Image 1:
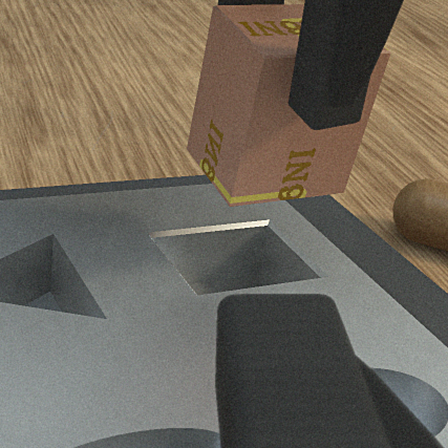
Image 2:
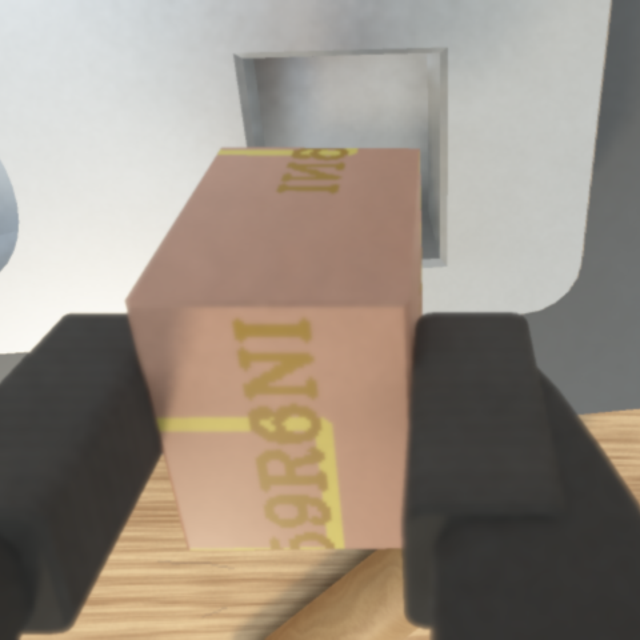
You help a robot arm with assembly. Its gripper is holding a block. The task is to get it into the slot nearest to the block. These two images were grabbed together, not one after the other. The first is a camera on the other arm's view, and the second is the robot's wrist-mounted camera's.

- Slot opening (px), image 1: (236, 254)
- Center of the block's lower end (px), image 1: (264, 172)
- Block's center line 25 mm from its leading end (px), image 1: (293, 60)
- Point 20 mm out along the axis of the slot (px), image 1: (251, 172)
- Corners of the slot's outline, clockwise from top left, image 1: (152, 234), (268, 222), (322, 275), (198, 292)
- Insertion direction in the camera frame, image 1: [-0.14, 0.83, 0.54]
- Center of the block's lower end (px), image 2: (331, 257)
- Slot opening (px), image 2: (351, 170)
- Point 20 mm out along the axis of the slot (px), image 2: (358, 242)
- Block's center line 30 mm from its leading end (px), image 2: (288, 429)
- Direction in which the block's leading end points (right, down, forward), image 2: [-0.03, -0.54, 0.84]
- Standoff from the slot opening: 21.5 mm
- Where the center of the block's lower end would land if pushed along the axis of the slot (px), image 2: (327, 178)
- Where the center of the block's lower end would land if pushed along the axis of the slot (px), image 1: (246, 261)
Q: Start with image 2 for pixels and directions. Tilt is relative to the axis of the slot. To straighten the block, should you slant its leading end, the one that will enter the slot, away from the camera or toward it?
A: toward
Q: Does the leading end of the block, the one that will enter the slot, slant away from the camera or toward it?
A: away
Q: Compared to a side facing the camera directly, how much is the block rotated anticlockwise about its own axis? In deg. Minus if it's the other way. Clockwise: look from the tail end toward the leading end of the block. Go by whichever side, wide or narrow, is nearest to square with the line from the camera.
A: 16
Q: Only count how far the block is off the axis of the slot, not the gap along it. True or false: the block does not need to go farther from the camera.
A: True
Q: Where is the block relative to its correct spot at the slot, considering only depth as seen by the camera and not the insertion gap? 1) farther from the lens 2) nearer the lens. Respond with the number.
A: 1
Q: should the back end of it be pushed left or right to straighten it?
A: right
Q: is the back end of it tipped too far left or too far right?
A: left
